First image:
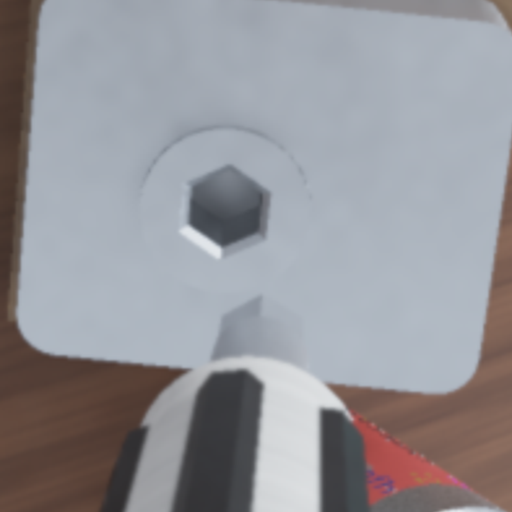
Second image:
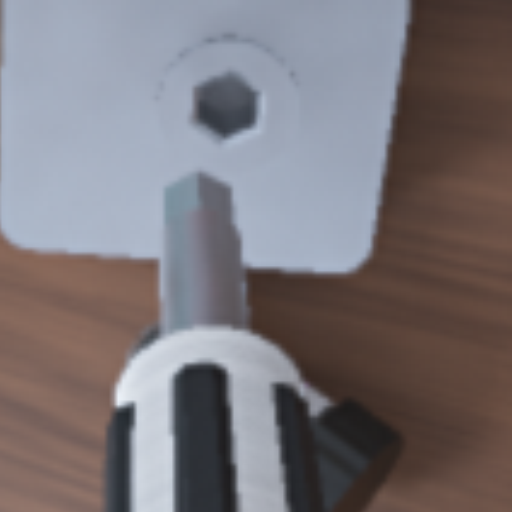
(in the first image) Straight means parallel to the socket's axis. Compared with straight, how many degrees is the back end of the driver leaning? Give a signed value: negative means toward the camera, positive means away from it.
-7°
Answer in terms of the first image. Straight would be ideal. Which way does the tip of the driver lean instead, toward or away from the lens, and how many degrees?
Away from the lens, 7°
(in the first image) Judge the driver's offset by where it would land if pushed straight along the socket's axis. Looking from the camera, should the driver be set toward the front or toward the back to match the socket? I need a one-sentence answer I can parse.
It should be set toward the front.
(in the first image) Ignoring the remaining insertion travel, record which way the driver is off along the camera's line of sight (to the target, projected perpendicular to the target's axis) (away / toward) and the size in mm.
Away, 1 mm
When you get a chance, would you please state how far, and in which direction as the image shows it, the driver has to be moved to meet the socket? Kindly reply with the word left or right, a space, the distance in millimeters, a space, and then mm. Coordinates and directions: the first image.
left 5 mm
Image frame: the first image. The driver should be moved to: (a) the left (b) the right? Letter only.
a
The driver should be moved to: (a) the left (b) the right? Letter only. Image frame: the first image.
a
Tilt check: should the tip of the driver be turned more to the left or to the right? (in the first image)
left
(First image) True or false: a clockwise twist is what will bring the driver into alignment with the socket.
True
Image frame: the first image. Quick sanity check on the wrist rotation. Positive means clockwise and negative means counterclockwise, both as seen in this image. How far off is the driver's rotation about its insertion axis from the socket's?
-6°
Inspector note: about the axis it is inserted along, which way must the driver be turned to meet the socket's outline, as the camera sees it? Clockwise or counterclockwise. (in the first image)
clockwise
